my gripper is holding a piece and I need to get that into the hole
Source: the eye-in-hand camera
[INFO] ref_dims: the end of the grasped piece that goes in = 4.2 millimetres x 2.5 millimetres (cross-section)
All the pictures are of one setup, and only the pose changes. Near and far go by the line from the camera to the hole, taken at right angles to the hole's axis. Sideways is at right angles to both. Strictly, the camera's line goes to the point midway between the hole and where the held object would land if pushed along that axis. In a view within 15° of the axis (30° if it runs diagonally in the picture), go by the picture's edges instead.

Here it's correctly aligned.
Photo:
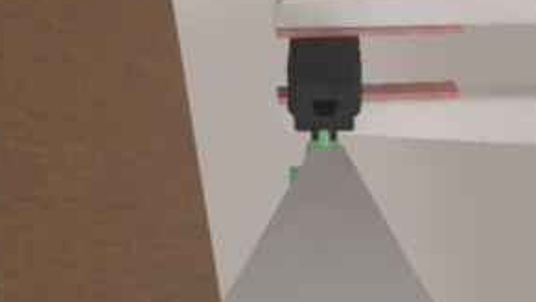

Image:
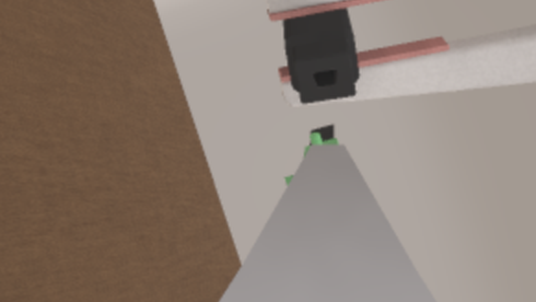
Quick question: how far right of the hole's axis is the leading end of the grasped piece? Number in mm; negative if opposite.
-2
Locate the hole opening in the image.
(325, 78)
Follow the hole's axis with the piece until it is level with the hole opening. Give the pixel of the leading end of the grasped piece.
(316, 79)
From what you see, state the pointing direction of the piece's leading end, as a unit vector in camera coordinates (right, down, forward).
[0.00, -0.43, 0.90]

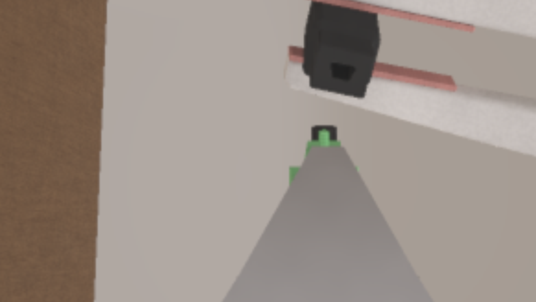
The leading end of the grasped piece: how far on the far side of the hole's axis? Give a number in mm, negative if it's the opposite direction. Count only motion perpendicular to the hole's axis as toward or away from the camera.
2
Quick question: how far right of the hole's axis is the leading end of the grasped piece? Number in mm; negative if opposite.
-3
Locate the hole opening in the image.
(341, 72)
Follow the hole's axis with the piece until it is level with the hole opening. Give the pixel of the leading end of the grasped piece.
(324, 82)
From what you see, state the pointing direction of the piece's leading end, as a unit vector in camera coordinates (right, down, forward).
[0.00, -0.43, 0.90]

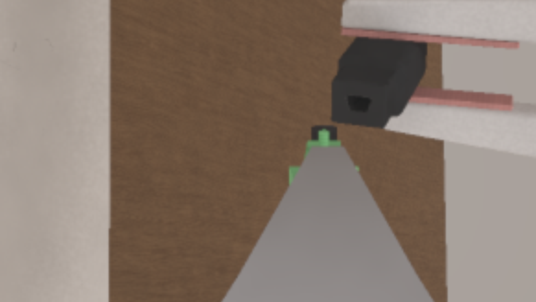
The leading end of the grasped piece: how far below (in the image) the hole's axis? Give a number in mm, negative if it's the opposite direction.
-5
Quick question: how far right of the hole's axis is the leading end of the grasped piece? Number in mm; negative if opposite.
0
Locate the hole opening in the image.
(358, 104)
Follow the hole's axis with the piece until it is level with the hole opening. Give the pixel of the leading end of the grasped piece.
(359, 81)
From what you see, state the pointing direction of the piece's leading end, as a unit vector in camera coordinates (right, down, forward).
[0.00, -0.43, 0.90]

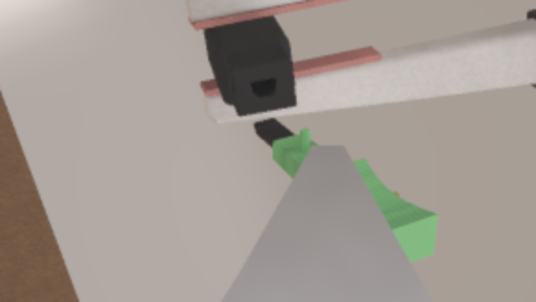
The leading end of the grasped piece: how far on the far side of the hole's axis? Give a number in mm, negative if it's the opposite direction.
1
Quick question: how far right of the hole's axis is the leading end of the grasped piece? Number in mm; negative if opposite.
-3
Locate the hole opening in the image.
(264, 88)
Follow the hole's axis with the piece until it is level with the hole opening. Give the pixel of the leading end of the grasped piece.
(251, 100)
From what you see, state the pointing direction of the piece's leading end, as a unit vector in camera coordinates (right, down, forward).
[-0.55, -0.46, 0.70]

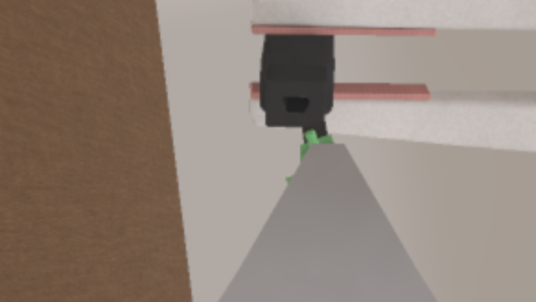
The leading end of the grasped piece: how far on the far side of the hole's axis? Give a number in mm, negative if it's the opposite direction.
-1
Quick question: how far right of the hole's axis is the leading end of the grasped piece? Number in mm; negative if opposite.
4
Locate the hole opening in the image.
(295, 105)
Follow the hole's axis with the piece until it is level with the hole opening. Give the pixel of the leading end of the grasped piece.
(316, 102)
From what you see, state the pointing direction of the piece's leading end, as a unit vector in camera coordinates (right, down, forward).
[-0.08, -0.44, 0.89]
